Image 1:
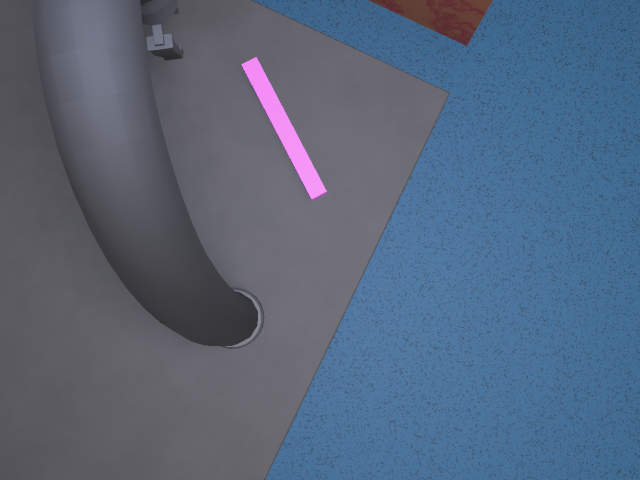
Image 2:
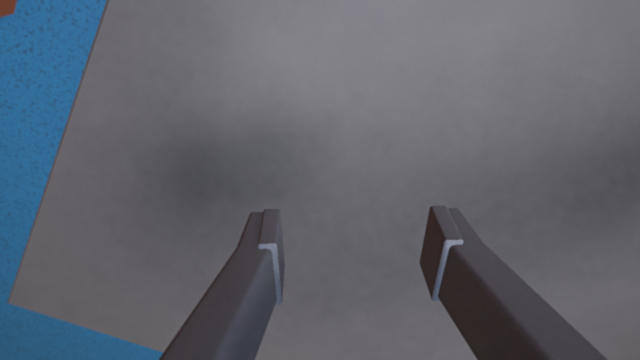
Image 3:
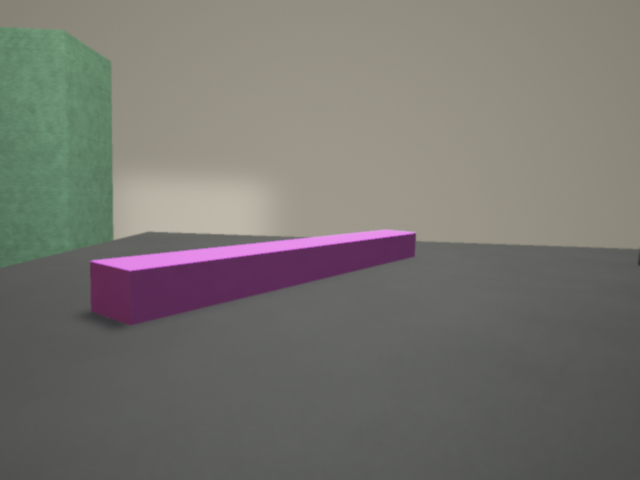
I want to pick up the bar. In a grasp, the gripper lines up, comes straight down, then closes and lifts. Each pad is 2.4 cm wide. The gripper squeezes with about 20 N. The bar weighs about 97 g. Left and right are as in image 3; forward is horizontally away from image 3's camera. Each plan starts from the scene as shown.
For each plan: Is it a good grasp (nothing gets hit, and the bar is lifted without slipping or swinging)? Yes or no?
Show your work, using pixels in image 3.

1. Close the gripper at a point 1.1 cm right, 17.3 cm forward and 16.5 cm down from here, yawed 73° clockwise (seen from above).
Open fingertips: (280, 251) and (345, 261)
Their height above the table: 0.8 cm
Way in: clear.
The fingers overlap it by 1.0 cm from their tips.
Width at the pads: 2.5 cm
Once gripped, the pads press on it head-on.
Weight: about 97 g
Center of mass: (311, 258), 1.0 cm horizontally from the middle of where it's gripped
The pads can hold that.
Answer: Yes

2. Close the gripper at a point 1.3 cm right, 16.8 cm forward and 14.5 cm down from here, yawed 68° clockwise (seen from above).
Open fingertips: (282, 220) and (353, 226)
Their height above the table: 2.8 cm
Way in: clear.
Between the pads: nothing. They close 1.0 cm short of it.
Answer: No

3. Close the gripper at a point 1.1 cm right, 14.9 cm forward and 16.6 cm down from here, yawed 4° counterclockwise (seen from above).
Open fingertips: (272, 268) and (344, 261)
Their height above the table: 0.7 cm
Way in: a finger hits the bar at (336, 240).
Answer: No

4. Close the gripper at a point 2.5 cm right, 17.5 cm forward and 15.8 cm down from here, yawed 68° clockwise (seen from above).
Open fingertips: (300, 241) and (372, 249)
Their height above the table: 1.5 cm
Way in: clear.
The fingers overlap it by 0.3 cm from their tips.
Width at the pads: 2.5 cm
Once gripped, the pads press on it head-on.
Weight: about 97 g
Center of mass: (311, 258), 2.0 cm horizontally from the middle of where it's gripped
The pads can hold that.
Answer: Yes

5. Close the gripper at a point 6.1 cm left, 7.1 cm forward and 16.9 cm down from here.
Open fingertips: (19, 309) and (172, 294)
Their height above the table: 0.4 cm
Way in: a finger hits the bar at (174, 254).
Answer: No

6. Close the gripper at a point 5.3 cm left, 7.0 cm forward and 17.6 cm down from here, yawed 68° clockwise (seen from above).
Open fingertips: (86, 310) and (169, 336)
Their height above the table: -0.3 cm
Way in: a finger hits the table at (136, 338).
Answer: No
